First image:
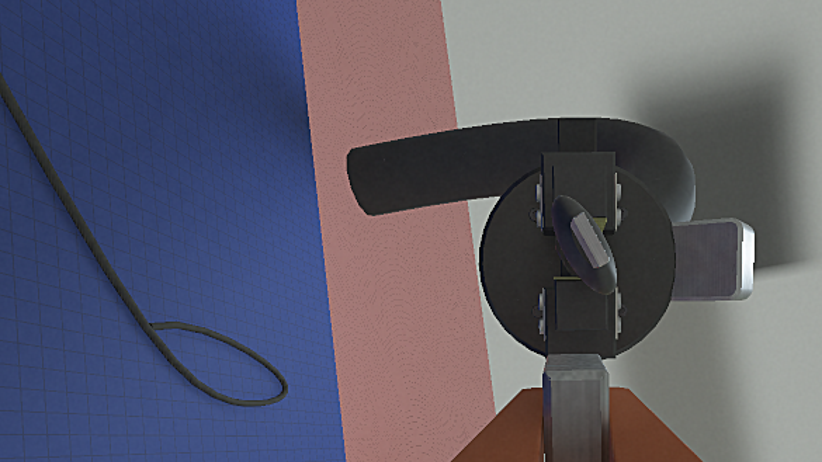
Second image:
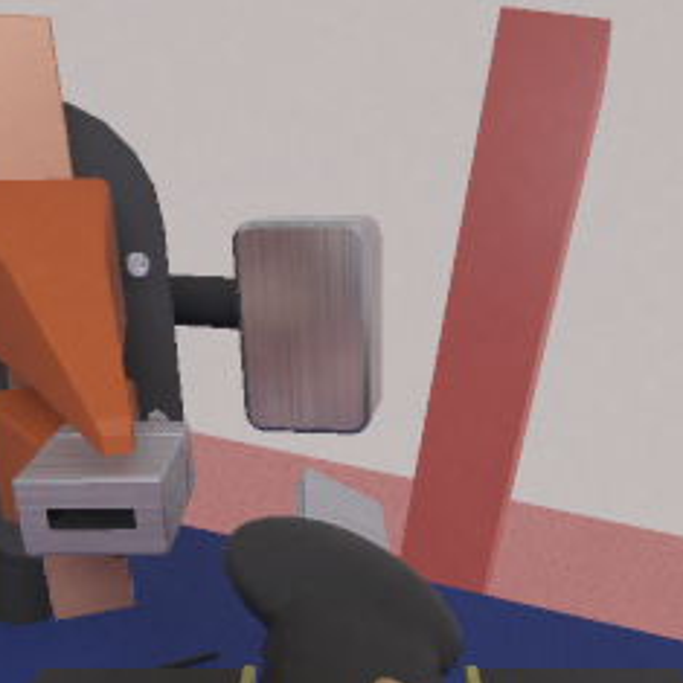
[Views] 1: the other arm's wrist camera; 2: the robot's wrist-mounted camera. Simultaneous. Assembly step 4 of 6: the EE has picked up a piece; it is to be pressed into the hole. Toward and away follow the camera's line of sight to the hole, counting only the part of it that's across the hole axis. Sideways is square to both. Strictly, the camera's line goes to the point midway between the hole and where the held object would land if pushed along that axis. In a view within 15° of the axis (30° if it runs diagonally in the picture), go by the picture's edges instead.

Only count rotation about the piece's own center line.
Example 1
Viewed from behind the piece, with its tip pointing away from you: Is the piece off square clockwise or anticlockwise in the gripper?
clockwise
